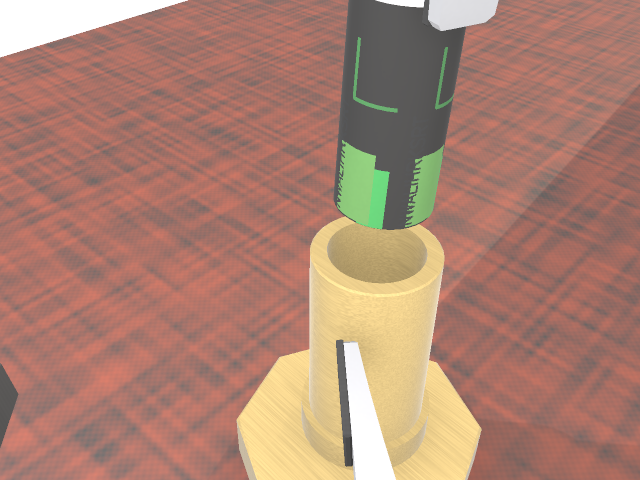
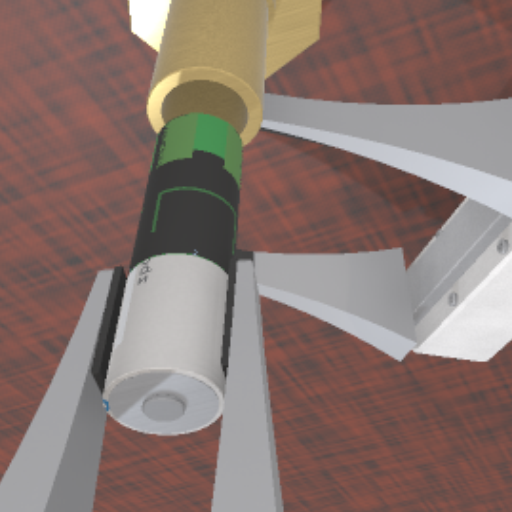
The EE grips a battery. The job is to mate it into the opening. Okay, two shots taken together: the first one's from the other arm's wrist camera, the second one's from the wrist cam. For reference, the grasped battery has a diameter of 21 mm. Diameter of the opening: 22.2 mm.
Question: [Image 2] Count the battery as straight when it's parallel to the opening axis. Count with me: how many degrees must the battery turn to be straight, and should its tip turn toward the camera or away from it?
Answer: 2 degrees, toward the camera.
